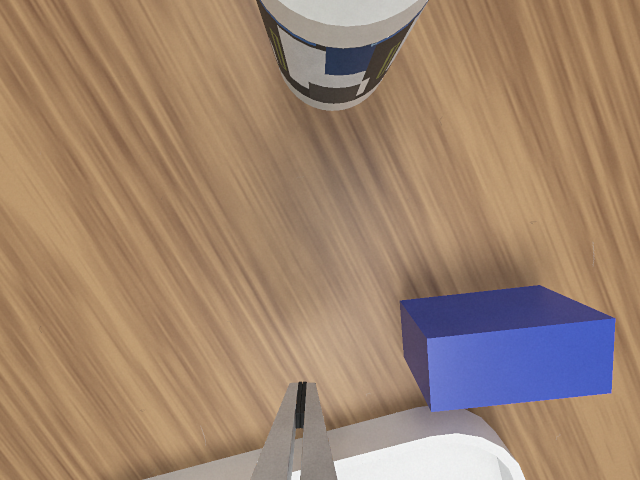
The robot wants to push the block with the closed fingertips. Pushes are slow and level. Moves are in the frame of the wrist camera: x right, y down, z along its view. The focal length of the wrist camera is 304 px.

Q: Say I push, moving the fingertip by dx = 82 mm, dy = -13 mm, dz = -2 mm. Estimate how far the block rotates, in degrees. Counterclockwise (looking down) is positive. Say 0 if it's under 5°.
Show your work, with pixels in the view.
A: The push goes from (302, 387) to (464, 364).
In the view, it goes mostly right.
The center of mass is at (492, 340). Projected to the push's height, it's at (510, 357).
The push's line passes through the center of mass.
Pushing right, through the center of mass, slides it with almost no turn.
Answer: 0

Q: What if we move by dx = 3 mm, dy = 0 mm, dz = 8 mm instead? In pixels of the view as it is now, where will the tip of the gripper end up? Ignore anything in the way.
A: (309, 381)

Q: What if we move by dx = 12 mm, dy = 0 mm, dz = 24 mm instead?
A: (324, 367)

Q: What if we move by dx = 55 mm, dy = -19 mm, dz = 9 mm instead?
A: (404, 344)

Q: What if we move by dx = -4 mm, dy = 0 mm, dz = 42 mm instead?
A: (300, 356)

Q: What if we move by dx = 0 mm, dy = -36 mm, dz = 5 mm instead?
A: (303, 314)
